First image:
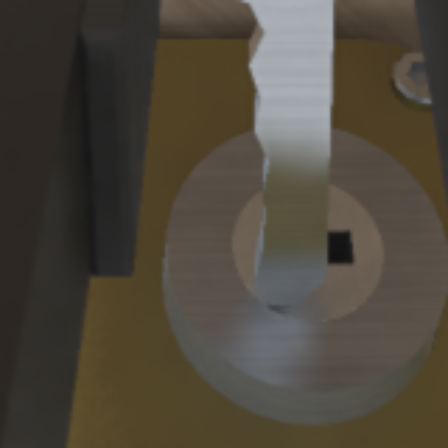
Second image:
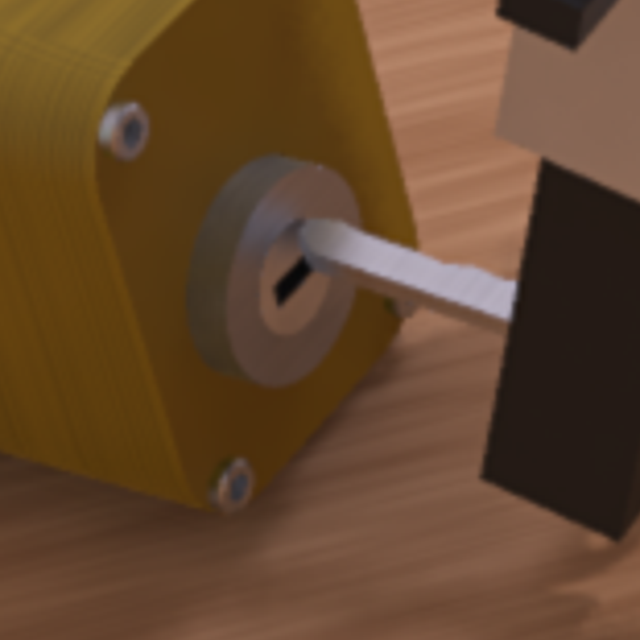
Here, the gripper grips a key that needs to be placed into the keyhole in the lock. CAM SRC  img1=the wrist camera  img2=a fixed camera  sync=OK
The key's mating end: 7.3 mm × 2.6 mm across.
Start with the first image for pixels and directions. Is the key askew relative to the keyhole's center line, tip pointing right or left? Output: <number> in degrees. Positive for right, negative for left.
7
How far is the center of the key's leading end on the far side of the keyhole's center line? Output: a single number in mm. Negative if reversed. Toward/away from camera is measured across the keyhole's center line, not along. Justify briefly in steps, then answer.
The first image: tip at (282, 291), keyhole at (308, 248)
The second image: tip at (304, 233), keyhole at (295, 276)
Let g be the gap along the axis, d the offset away from the first image's camera, and s the offset to the right in the first image
s ≈ -1.5 mm
In the first image it looks -3.8 mm out along the axis: 0.52 g + 0.85 d + 0.01 s = -3.8
In the second image it looks -0.3 mm out along the axis: 0.84 g + 0.29 d - 0.47 s = -0.3
Solving: g = 0.4 mm, d = -4.7 mm
=> -4.7
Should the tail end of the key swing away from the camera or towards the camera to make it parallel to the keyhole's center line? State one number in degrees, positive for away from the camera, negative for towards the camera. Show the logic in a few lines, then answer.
If it were straight, the key would be seen about 30° from end-on
It's seen about 40° from end-on
Its tail end leans 40 - 30 = 10° away from the camera, so its tip points towards the camera
=> -10
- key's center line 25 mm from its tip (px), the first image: (284, 67)
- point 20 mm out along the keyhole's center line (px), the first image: (334, 109)
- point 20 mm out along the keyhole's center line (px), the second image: (447, 316)
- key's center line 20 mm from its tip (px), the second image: (467, 289)
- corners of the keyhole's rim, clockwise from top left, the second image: (312, 243), (318, 265), (278, 309), (272, 287)
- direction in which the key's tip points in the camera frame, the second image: [-0.92, -0.31, 0.23]
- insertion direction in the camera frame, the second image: [-0.89, -0.22, 0.40]
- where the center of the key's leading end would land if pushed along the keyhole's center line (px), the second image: (300, 232)
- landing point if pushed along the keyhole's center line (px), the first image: (281, 294)
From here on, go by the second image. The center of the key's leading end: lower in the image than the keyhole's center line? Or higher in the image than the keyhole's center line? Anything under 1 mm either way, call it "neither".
higher
